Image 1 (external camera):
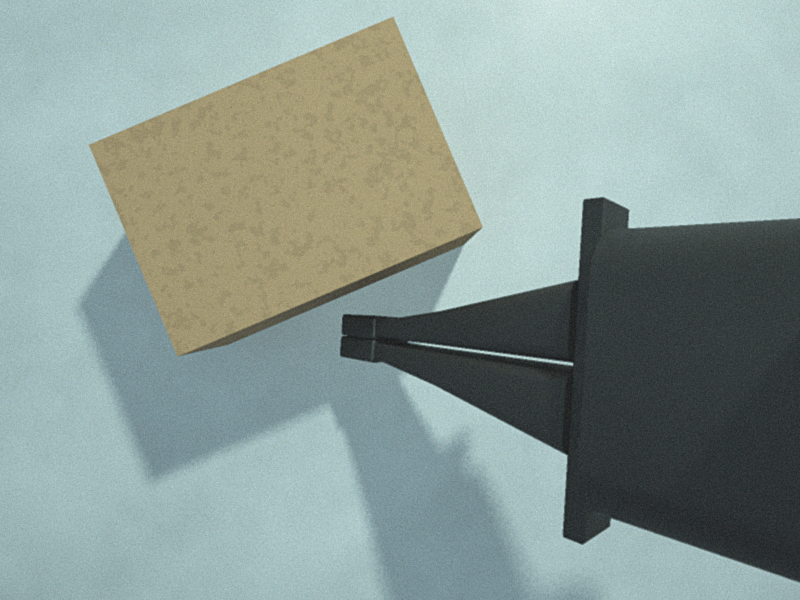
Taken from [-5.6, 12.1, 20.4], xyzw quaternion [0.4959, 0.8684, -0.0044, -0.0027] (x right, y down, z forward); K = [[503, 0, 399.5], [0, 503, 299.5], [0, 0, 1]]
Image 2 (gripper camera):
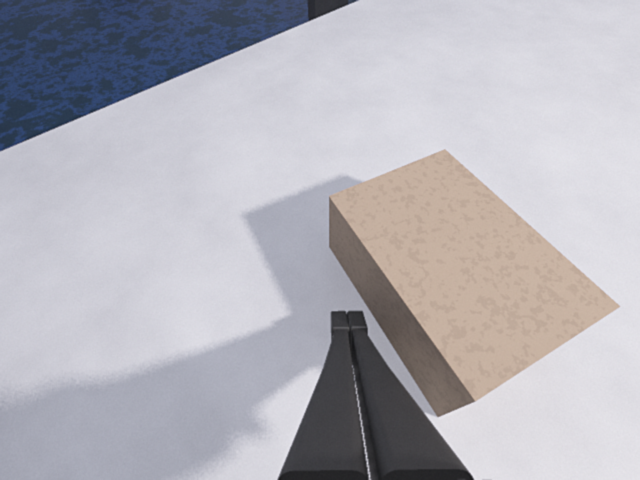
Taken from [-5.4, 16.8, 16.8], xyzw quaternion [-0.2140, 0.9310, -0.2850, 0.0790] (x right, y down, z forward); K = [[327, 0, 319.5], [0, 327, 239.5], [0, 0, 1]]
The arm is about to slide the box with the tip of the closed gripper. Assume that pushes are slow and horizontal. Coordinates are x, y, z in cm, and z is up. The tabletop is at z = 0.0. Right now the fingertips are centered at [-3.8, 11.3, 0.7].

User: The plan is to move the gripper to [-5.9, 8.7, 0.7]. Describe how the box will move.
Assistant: It slides along with almost no turn.
